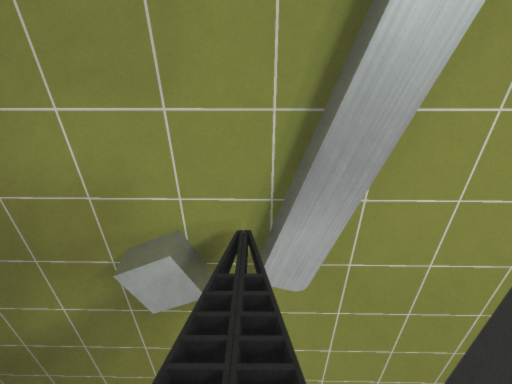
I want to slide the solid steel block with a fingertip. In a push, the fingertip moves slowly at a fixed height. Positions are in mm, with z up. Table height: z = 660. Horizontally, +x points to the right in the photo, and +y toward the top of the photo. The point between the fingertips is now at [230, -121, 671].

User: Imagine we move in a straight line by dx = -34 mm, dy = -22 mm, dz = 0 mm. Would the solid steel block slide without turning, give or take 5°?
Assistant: Yes
